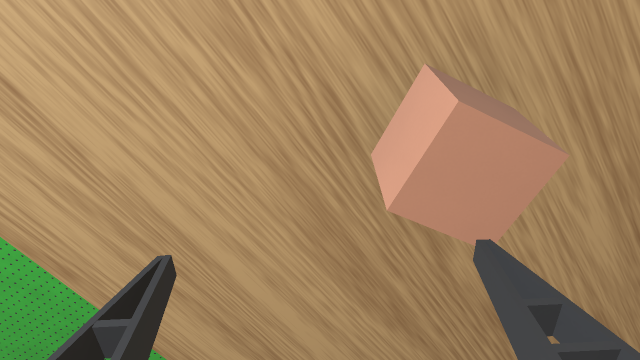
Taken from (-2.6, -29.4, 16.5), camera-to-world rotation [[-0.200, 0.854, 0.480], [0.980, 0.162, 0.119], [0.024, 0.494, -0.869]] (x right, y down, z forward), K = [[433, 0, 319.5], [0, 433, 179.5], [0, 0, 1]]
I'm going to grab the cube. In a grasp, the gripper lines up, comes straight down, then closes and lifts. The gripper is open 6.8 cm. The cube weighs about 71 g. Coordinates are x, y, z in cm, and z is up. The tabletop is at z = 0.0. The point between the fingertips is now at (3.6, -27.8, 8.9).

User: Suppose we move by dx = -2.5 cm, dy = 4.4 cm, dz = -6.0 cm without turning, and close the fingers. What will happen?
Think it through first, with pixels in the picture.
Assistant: Open fingertips: (361, 106) and (566, 95)
Their height above the table: 2.9 cm
Way in: clear.
The fingers overlap it by 1.4 cm from their tips.
They only catch its edge, so the first finger pushes it aside.
Answer: A finger catches its edge, and pushes it aside.

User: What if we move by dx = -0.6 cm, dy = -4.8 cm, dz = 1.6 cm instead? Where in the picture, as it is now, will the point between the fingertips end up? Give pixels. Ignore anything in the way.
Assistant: (62, 251)

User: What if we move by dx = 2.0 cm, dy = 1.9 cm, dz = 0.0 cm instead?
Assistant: (382, 328)

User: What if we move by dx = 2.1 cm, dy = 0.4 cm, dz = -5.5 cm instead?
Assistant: (317, 204)

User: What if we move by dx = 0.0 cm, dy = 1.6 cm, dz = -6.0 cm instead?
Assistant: (362, 153)

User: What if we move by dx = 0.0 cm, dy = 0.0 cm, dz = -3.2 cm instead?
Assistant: (320, 185)

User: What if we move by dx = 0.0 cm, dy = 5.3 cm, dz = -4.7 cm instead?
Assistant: (475, 189)

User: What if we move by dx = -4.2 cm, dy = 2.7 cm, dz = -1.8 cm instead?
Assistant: (477, 75)
